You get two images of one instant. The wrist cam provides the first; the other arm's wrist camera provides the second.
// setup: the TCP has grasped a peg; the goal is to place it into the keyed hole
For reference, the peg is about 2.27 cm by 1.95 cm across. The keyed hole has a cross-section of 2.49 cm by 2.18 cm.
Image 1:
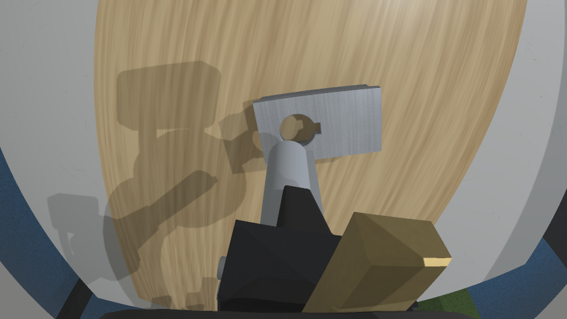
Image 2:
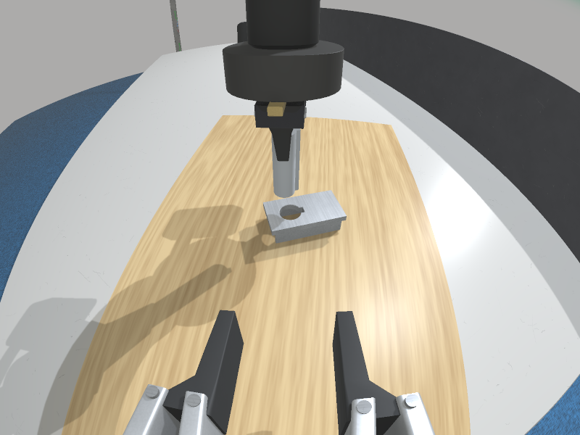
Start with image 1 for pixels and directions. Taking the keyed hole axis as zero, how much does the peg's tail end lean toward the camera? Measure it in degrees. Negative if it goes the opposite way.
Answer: -2
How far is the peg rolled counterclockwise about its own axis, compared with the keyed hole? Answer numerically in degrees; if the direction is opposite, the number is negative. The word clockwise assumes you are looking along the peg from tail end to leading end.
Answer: 0
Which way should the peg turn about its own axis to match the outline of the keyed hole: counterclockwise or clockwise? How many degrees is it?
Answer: 0 degrees
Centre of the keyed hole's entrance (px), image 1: (297, 131)
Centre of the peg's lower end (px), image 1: (287, 157)
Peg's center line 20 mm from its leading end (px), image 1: (287, 180)
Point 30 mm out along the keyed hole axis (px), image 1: (299, 154)
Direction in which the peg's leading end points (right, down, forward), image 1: [0.02, -0.51, 0.86]
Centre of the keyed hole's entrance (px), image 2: (290, 211)
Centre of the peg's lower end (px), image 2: (284, 190)
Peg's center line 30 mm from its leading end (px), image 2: (284, 164)
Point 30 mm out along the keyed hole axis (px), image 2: (290, 188)
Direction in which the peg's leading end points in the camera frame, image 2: [-0.01, 0.68, 0.74]
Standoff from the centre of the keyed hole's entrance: 30.0 mm
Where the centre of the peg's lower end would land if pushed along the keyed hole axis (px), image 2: (284, 213)
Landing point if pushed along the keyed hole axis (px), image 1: (288, 134)
